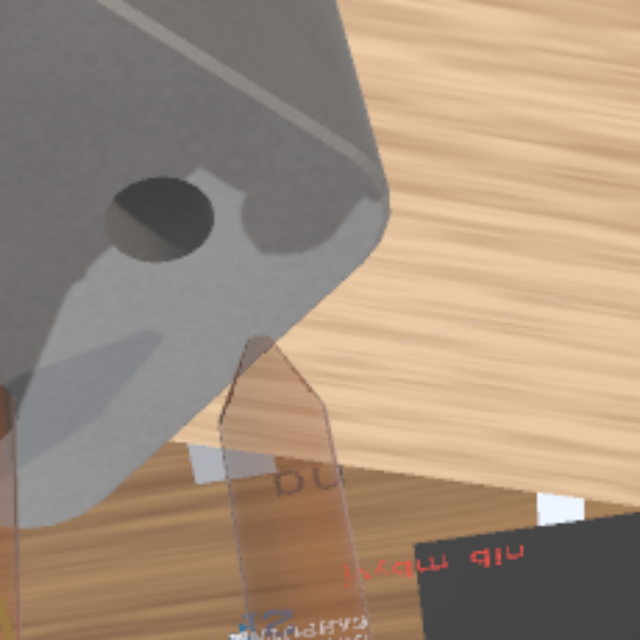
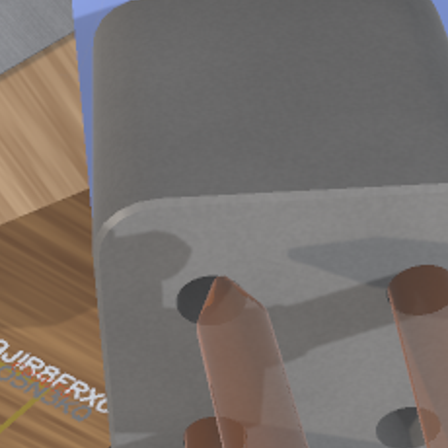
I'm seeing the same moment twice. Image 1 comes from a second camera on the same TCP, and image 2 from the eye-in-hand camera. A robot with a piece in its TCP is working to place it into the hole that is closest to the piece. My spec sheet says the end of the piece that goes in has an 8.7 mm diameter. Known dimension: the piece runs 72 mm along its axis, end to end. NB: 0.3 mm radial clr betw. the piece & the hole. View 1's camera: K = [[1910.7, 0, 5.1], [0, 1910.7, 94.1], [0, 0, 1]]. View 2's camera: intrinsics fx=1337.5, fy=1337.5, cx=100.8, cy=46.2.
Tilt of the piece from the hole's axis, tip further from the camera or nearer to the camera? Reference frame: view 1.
nearer

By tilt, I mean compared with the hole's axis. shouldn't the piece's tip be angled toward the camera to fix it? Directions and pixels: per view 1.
no

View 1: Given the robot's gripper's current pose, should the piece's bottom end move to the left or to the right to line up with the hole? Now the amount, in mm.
left, 7 mm

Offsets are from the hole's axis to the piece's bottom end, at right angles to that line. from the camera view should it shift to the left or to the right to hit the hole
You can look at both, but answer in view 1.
to the left

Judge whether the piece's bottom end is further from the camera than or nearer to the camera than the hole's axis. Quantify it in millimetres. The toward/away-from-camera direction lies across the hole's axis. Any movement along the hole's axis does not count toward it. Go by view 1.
further, 8 mm

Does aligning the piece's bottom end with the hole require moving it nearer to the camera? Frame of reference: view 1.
yes

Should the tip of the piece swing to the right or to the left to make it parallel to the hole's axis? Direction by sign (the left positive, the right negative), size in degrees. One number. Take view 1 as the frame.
0

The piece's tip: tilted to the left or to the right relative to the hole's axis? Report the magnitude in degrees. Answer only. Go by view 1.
0 degrees
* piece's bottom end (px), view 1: (259, 343)
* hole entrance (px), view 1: (159, 220)
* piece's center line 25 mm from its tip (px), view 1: (306, 610)
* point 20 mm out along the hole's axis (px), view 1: (179, 390)
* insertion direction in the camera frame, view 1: [-0.01, -0.59, 0.81]
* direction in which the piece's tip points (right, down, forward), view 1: [-0.04, -0.69, 0.73]
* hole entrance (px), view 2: (211, 301)
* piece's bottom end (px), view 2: (221, 282)
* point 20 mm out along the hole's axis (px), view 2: (223, 423)
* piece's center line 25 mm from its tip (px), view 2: (261, 432)
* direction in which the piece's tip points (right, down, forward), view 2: [-0.09, -0.48, 0.87]
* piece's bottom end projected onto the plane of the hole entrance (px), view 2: (217, 241)
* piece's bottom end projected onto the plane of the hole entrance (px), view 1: (248, 283)
